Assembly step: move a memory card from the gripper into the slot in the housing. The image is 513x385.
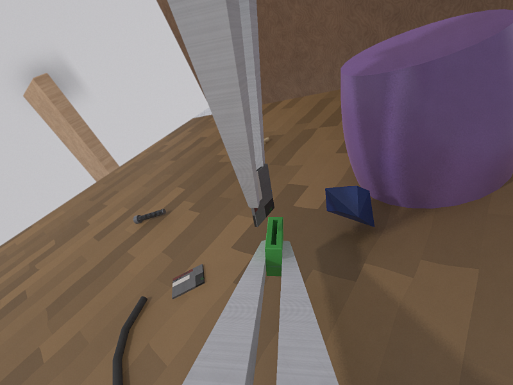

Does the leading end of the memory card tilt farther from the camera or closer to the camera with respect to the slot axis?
closer
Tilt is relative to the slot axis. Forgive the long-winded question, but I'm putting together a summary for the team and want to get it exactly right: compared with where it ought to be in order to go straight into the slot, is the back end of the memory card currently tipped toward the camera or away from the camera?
Away
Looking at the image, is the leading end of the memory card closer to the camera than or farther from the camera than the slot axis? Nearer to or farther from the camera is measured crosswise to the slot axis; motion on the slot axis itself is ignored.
farther
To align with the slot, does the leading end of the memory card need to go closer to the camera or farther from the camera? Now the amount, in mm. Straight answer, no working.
5.5 mm closer
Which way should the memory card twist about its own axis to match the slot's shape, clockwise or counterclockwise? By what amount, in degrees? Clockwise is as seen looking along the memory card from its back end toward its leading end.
22 deg counterclockwise
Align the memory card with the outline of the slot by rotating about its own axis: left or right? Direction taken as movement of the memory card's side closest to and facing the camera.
right
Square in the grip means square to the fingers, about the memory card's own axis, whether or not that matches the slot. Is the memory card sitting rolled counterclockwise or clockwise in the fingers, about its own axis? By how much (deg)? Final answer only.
17 deg clockwise
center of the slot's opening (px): (274,231)
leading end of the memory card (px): (265,217)
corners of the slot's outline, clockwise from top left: (273,219), (277,219), (276,244), (271,244)
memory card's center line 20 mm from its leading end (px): (260,189)
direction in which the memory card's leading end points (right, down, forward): [0.16, 0.89, 0.42]
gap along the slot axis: 7.4 mm
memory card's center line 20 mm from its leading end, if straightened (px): (263,190)
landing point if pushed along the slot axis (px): (265,226)
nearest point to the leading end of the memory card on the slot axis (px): (274,221)
